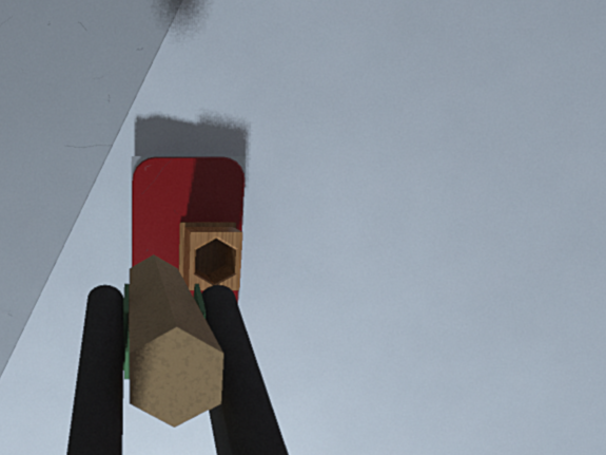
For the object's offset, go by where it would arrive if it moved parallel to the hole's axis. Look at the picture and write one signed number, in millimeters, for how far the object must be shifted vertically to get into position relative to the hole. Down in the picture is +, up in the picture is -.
-1 mm
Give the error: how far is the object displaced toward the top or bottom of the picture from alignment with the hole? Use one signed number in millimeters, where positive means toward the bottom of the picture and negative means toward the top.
+1 mm
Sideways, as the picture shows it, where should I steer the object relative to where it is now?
Further right
